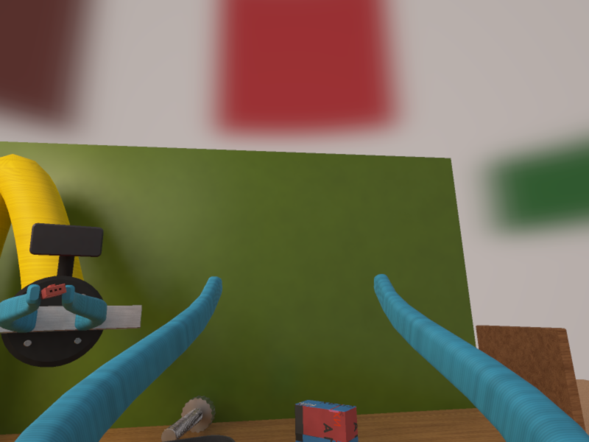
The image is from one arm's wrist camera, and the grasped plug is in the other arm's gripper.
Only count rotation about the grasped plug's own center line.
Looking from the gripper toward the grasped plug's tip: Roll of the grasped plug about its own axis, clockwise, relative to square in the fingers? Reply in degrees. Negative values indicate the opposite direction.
16
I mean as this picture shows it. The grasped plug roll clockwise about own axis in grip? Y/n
no
